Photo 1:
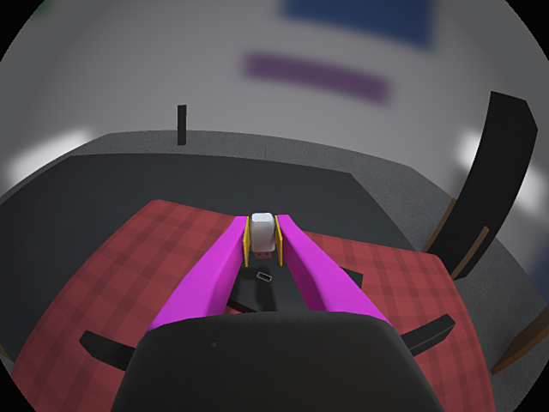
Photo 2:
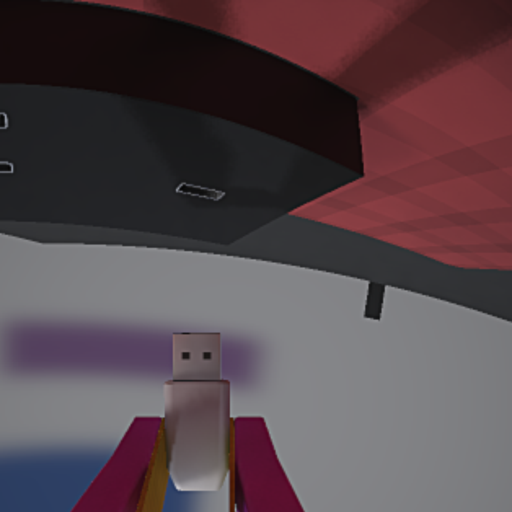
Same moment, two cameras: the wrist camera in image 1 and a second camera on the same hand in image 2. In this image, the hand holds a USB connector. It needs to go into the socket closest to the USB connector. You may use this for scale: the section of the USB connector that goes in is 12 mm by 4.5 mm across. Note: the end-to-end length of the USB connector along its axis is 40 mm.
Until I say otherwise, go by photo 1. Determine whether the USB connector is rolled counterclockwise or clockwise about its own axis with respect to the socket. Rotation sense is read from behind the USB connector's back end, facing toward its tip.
counterclockwise

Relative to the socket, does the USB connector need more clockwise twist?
Yes.

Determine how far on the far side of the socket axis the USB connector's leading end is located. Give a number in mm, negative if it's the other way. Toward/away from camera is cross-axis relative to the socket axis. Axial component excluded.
-4.2

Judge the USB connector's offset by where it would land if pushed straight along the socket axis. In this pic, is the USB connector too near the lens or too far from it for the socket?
Too near

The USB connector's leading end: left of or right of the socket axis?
left

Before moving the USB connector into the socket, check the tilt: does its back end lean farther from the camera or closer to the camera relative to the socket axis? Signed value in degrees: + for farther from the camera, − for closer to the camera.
1

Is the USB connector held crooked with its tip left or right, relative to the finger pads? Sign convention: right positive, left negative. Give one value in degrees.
0

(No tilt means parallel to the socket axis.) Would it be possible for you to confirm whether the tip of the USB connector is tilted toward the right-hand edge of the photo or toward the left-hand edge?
It is tilted toward the right-hand edge.

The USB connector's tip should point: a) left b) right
a
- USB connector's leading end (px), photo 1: (263, 256)
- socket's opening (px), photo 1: (264, 276)
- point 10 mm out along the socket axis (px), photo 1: (264, 271)
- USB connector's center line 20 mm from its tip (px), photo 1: (262, 239)
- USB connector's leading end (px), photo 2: (197, 333)
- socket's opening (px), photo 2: (200, 191)
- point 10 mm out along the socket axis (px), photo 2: (198, 223)
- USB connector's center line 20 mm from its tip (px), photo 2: (197, 411)
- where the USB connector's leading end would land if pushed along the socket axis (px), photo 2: (206, 185)
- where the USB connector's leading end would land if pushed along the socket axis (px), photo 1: (262, 280)
